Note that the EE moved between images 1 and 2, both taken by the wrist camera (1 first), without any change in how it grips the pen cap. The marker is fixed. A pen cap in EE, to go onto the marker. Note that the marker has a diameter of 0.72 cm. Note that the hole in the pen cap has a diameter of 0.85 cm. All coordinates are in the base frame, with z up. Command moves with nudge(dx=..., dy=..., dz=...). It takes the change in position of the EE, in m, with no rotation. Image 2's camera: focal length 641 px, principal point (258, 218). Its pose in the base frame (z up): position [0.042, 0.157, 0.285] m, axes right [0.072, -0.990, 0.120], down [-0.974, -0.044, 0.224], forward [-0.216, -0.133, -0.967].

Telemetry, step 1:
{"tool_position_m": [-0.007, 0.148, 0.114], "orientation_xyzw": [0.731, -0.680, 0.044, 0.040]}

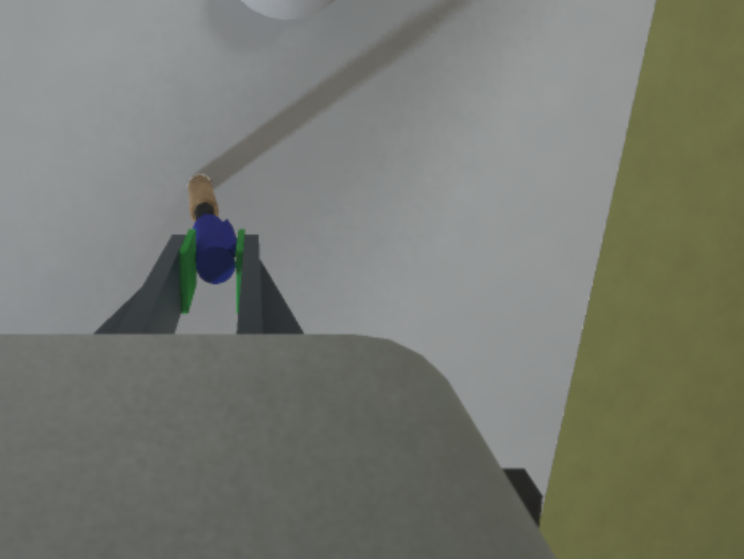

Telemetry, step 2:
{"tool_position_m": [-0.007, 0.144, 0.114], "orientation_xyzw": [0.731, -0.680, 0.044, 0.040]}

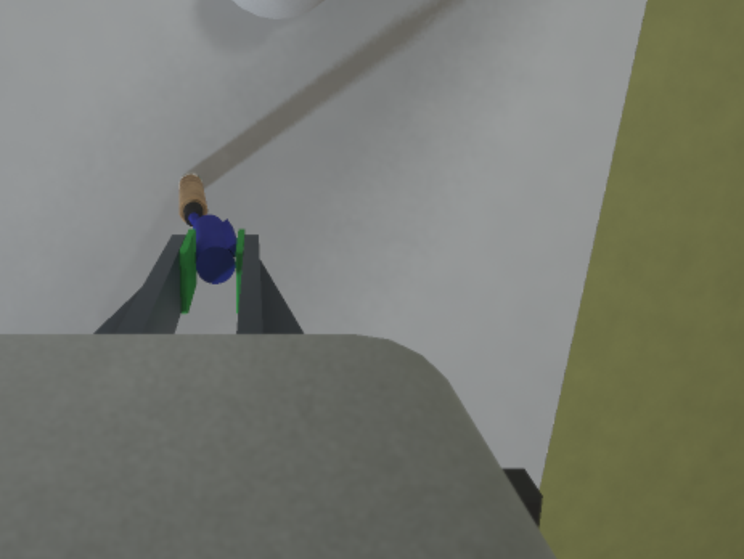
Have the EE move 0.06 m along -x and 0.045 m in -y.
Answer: nudge(dx=-0.060, dy=-0.045, dz=0.000)
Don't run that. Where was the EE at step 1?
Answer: [-0.007, 0.148, 0.114]
